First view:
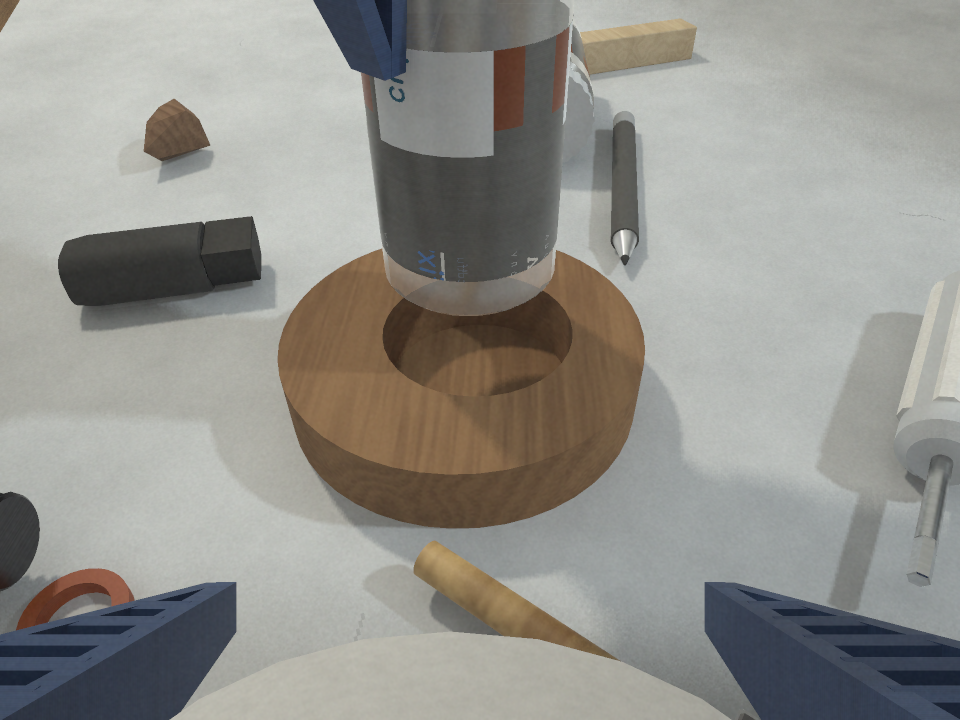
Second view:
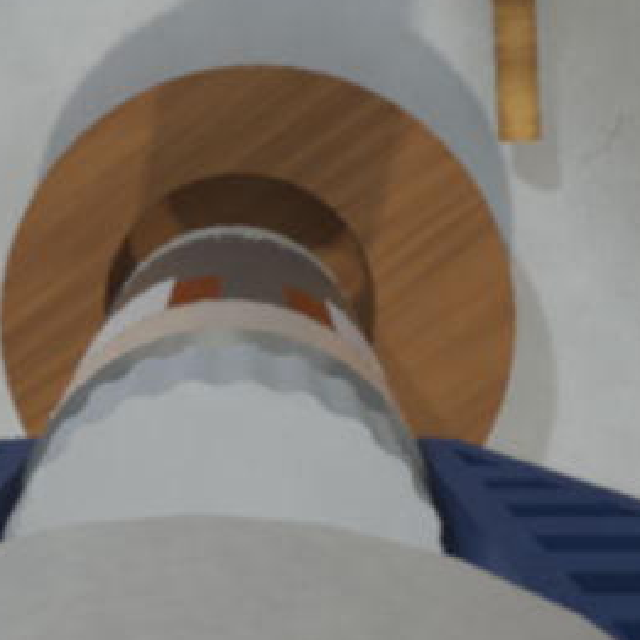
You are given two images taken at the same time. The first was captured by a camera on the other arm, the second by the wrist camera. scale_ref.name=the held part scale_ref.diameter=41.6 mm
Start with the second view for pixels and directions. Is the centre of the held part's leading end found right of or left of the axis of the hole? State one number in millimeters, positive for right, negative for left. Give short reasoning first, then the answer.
Leading end at (232, 349), hole at (240, 308)
Gap along the axis ≈ 17.1 mm
Pushed straight in, it lands at (233, 324)
Its miss has a component of 6.8 px left
Scale that way ≈ 5.5 px/mm
Offset = 6.8 / 5.5 = 1.2 mm
Answer: -1.2
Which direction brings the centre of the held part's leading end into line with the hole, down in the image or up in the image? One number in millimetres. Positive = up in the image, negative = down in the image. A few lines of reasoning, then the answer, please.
Leading end at (232, 349), hole at (240, 308)
Gap along the axis ≈ 17.1 mm
Pushed straight in, it lands at (233, 324)
Its miss has a component of 16.5 px down in the image
Scale that way ≈ 5.47 px/mm
Offset = 16.5 / 5.47 = 3.0 mm
Answer: 3.0
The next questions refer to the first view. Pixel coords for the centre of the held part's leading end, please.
(470, 268)
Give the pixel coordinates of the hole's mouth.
(477, 329)
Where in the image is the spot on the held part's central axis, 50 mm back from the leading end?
(464, 60)
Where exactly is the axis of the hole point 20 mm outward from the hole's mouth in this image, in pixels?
(476, 265)
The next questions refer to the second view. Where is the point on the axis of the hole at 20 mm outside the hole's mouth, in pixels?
(239, 335)
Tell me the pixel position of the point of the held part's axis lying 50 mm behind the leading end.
(228, 459)
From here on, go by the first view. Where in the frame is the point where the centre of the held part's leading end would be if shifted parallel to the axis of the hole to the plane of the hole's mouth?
(471, 322)
